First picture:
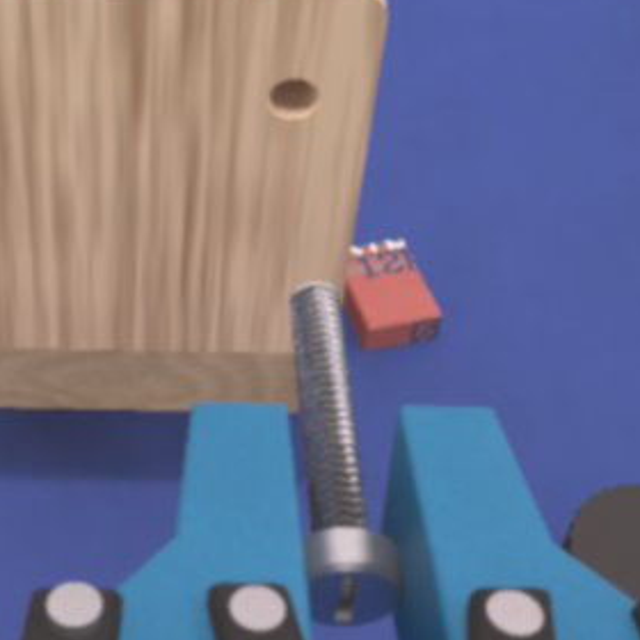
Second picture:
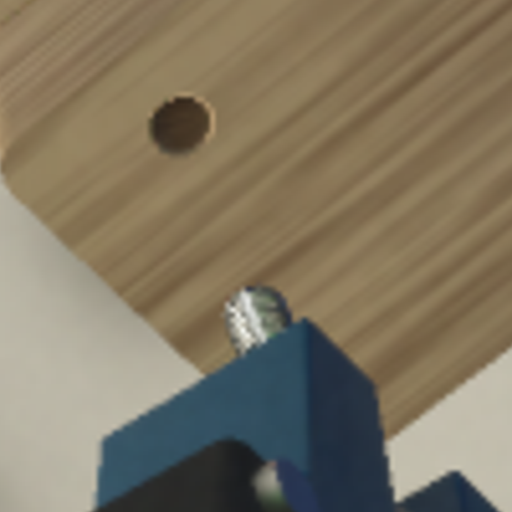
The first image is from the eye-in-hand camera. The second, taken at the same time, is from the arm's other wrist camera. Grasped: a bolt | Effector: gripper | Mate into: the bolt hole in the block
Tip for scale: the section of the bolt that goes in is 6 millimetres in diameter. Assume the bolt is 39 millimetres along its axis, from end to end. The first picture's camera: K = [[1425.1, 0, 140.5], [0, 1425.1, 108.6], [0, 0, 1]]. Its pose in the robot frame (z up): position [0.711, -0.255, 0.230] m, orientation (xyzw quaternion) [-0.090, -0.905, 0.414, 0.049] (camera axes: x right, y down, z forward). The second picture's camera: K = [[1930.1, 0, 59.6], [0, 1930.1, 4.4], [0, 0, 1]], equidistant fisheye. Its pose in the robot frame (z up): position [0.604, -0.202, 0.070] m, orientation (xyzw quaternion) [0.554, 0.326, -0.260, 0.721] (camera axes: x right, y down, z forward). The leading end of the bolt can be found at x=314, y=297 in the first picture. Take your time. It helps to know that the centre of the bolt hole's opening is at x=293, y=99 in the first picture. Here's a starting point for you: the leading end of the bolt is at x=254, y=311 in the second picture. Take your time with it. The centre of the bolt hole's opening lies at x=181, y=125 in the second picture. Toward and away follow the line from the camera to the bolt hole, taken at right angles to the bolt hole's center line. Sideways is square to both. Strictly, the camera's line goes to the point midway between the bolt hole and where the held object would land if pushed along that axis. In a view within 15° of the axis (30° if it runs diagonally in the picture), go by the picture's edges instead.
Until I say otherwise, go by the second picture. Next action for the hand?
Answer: It's lined up and straight, so slide it straight in.
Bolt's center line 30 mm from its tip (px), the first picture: x=338, y=518
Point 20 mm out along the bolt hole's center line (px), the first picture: x=304, y=201
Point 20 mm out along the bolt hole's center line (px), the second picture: x=219, y=220
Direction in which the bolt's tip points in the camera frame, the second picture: [-0.13, -0.40, 0.91]
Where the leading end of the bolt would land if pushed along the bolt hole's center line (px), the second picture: x=181, y=126
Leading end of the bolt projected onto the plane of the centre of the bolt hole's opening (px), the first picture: x=293, y=99
